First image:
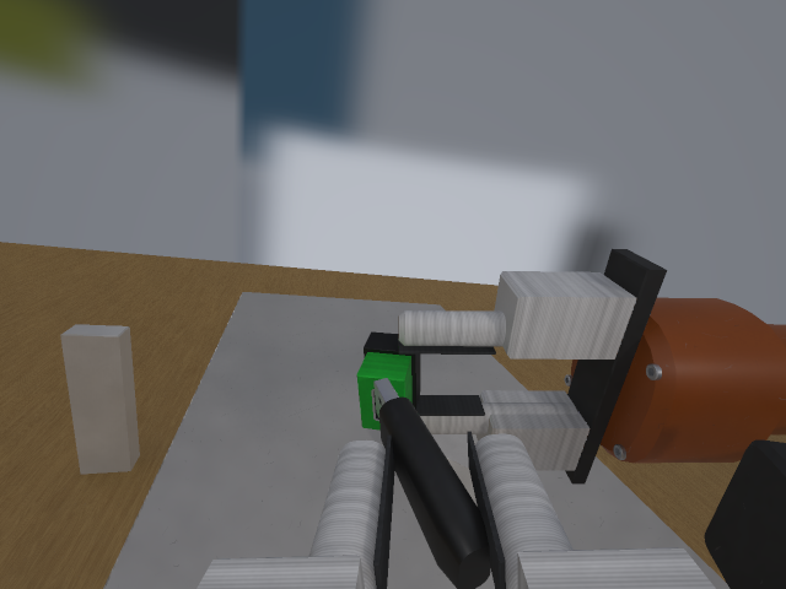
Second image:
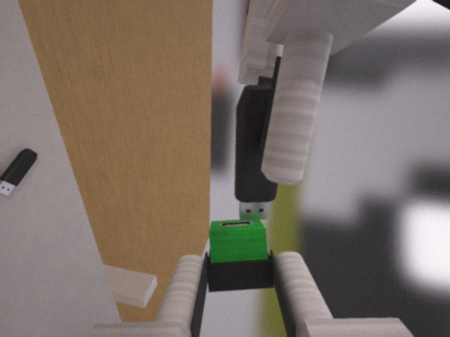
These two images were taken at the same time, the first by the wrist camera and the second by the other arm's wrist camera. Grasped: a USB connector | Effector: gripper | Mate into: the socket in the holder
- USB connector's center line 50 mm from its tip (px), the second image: (263, 97)
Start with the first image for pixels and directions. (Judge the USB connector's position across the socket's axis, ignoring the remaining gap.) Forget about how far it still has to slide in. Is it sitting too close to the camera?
Yes
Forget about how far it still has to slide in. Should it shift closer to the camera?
No
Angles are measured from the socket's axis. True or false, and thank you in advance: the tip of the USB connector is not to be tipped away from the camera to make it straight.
True
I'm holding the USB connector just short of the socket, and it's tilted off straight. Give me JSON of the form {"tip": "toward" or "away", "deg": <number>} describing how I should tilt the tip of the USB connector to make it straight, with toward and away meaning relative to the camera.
{"tip": "toward", "deg": 13}
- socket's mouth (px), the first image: (381, 405)
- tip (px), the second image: (253, 216)
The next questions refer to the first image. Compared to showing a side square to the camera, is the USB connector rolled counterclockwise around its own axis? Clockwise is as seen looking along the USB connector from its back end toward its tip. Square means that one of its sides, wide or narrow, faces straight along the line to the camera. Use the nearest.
no
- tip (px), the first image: (381, 394)
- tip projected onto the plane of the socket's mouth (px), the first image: (383, 388)
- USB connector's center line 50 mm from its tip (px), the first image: (466, 553)
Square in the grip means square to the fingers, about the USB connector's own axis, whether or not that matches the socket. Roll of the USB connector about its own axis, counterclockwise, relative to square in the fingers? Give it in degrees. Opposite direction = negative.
-3
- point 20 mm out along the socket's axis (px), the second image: (233, 178)
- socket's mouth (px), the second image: (236, 223)
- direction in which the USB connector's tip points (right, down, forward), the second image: [0.01, 0.84, 0.54]
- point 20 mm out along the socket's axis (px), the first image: (364, 456)
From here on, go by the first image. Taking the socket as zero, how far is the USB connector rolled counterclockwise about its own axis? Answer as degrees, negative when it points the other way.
0
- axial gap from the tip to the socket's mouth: 3 mm
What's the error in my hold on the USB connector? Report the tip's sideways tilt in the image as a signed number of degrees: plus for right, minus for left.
-30°
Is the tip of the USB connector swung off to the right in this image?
No.
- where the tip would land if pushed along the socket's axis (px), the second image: (253, 223)
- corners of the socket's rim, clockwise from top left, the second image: (222, 223), (249, 221), (250, 224), (222, 226)
